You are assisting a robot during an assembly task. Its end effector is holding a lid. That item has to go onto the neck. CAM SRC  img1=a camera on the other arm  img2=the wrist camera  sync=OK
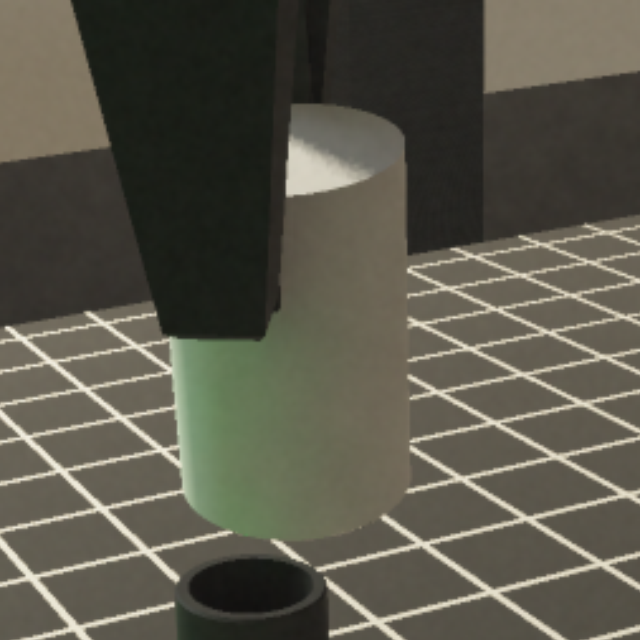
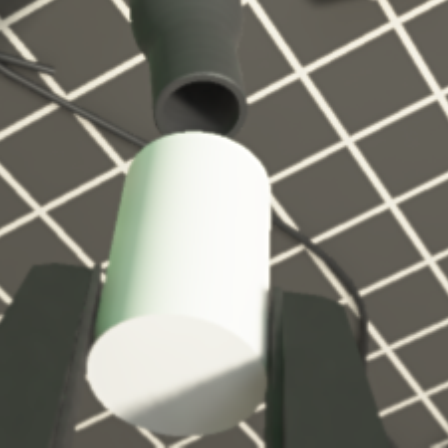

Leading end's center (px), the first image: [295, 479]
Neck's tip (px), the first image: [250, 585]
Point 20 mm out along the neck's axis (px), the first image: [241, 363]
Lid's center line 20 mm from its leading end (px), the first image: [284, 258]
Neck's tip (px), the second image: [201, 112]
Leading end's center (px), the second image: [197, 188]
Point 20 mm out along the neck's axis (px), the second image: [216, 215]
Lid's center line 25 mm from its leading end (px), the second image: [180, 345]
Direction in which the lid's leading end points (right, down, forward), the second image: [0.09, -0.48, 0.87]
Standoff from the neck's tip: 0.0104 m
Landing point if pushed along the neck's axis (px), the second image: [190, 137]
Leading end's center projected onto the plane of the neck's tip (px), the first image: [299, 593]
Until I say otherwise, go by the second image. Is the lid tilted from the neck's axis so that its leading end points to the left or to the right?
Right
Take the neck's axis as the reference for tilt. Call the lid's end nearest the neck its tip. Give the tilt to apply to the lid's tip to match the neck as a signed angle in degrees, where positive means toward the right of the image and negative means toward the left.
-9°
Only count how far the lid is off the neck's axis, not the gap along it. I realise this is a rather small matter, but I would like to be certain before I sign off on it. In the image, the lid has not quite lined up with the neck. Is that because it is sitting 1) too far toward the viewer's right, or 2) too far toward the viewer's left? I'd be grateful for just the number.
2
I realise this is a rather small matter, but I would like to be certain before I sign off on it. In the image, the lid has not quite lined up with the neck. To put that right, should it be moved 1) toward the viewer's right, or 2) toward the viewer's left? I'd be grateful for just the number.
1
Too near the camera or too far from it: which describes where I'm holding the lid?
Too far from it.
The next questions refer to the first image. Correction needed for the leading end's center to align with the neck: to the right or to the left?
Left
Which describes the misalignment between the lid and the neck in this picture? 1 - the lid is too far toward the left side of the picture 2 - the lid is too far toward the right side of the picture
2
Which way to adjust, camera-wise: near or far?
Far.
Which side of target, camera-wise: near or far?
Near.
